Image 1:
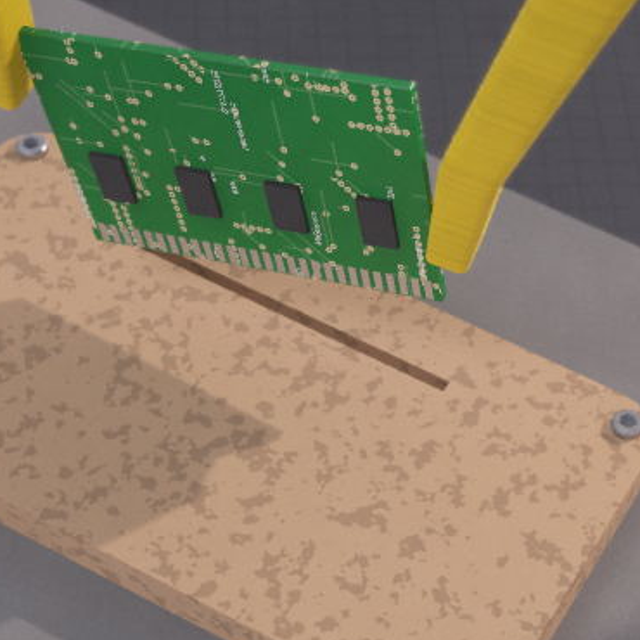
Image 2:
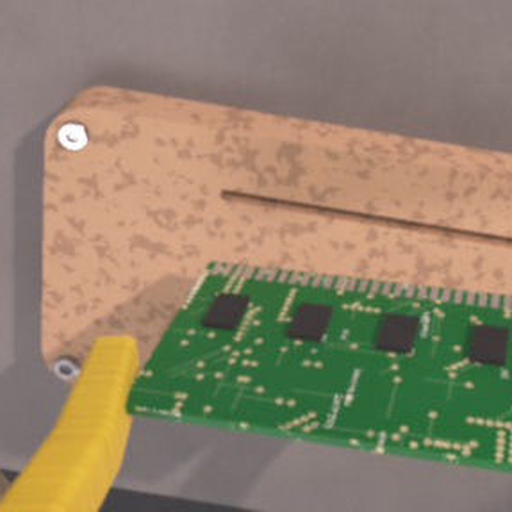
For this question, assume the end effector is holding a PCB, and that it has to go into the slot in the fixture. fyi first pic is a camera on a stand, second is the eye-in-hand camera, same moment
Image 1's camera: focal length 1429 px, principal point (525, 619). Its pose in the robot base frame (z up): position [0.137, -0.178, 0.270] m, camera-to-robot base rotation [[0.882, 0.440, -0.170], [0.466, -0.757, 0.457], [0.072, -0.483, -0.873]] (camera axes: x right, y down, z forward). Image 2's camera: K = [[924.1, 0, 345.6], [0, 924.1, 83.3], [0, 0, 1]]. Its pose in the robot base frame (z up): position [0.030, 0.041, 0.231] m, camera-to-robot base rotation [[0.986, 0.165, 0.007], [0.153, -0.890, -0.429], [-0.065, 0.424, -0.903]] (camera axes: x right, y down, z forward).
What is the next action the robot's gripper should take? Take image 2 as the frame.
Swing the PCB's back end 9° right, pivoting on its leading end. Twist it 10° clockwise, as seen from its back end. Shift the PCB 0.9 mm right and 3.6 mm towards the camera. Then push it straight in.
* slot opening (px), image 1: (289, 312)
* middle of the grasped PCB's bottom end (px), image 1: (267, 267)
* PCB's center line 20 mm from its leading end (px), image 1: (236, 160)
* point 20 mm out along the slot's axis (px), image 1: (279, 223)
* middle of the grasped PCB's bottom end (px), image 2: (371, 282)
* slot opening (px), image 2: (380, 220)
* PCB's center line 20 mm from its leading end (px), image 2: (345, 358)
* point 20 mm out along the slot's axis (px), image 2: (376, 289)
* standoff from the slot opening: 13.6 mm
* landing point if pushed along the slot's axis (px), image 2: (374, 237)
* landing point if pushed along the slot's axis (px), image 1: (274, 326)
